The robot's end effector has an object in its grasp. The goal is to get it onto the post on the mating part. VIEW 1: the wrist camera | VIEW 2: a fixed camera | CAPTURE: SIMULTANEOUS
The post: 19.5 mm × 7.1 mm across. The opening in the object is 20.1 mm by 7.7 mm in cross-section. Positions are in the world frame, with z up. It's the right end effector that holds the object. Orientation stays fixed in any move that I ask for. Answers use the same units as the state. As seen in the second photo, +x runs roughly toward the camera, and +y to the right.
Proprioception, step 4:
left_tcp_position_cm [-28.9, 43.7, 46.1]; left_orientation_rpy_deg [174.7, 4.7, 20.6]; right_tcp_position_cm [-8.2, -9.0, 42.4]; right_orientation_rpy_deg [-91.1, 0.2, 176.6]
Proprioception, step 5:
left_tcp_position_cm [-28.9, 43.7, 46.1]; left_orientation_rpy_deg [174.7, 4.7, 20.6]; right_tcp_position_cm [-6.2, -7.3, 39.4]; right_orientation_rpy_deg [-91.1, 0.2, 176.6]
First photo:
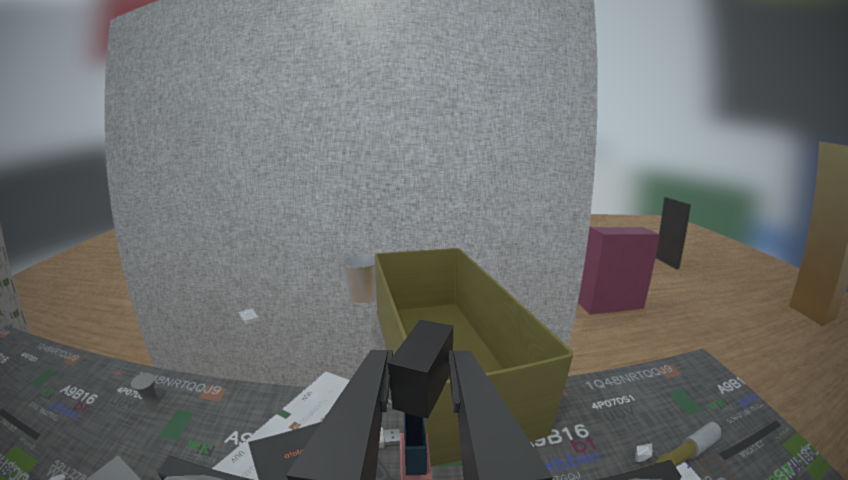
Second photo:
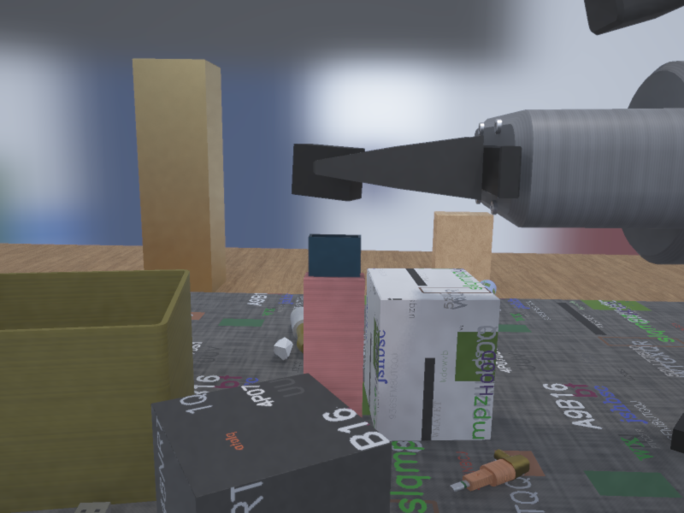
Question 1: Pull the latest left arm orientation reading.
[174.7, 4.7, 20.6]
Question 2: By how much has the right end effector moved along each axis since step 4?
[2.0, 1.7, -3.0]
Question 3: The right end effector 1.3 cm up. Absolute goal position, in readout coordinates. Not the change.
[-6.2, -7.3, 40.7]
